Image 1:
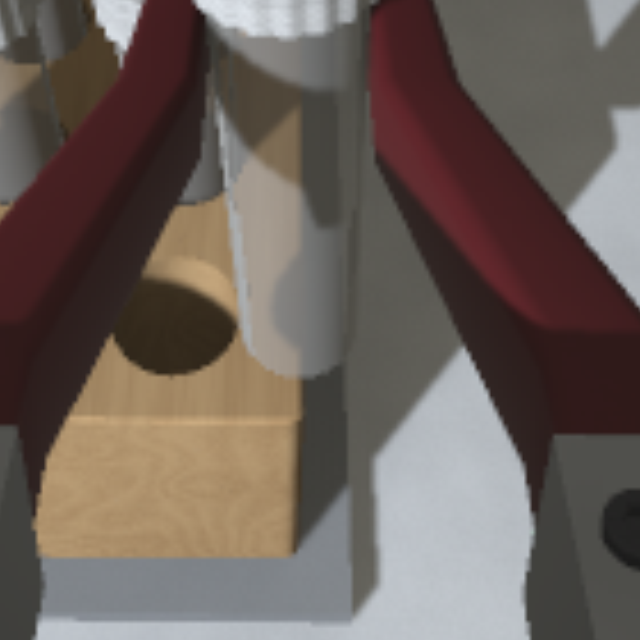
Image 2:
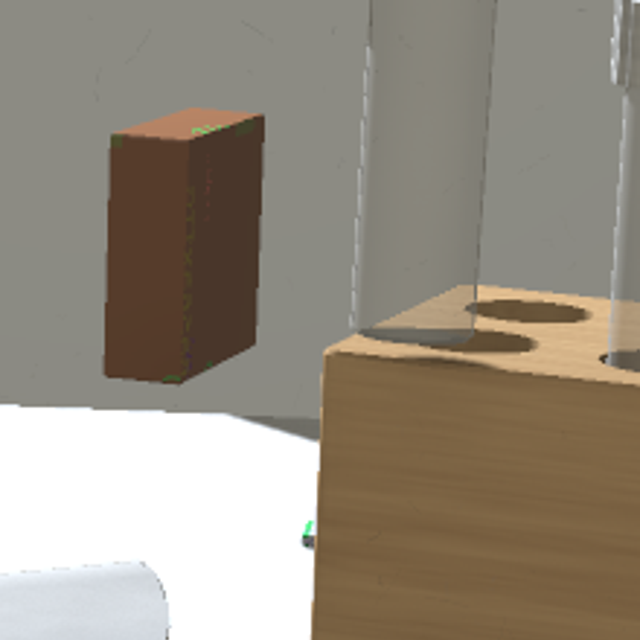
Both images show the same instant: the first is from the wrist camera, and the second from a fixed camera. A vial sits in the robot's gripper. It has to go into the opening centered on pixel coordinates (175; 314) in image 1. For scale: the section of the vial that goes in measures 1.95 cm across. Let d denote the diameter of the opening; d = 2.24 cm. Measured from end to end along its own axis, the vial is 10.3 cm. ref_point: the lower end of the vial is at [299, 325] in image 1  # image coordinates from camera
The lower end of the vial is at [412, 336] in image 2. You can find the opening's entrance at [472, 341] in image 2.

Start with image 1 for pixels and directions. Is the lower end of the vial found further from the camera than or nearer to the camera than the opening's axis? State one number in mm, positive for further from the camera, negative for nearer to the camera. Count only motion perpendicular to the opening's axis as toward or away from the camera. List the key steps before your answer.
Image 1: tip at [299, 325], opening at [175, 314]
Image 2: tip at [412, 336], opening at [472, 341]
Let g be the gap along the axis, d the offset away from image 1's camera, and s the offset to the right in image 1
s ≈ 21.0 mm
In image 1 it looks -5.0 mm out along the axis: 0.46 g + 0.88 d - 0.09 s = -5.0
In image 2 it looks 0.2 mm out along the axis: 0.98 g - 0.04 d - 0.17 s = 0.2
Solving: g = 3.6 mm, d = -5.4 mm
Answer: -5.4
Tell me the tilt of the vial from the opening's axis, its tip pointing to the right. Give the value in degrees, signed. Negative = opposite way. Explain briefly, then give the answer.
Tip at [299, 325]
50 mm back along its center line: [293, 156]
If it were straight, that would be at [304, 157]
The difference has a component of 10.8 px to the left
At about 7.26 px/mm, that's 10.8 / 7.26 = 1.5 mm
Its back end leans asin(1.5 / 50) = 2° that way, so its tip points to the right
Answer: 2
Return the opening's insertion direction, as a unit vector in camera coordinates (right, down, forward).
[0.00, 0.66, 0.75]
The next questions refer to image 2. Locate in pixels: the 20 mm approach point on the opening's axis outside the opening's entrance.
[479, 218]
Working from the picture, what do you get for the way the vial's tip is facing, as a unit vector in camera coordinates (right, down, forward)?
[-0.07, 0.96, 0.28]
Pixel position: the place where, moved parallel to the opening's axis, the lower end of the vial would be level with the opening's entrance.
[410, 359]
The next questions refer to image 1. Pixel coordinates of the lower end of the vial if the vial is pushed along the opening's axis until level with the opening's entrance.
[299, 335]
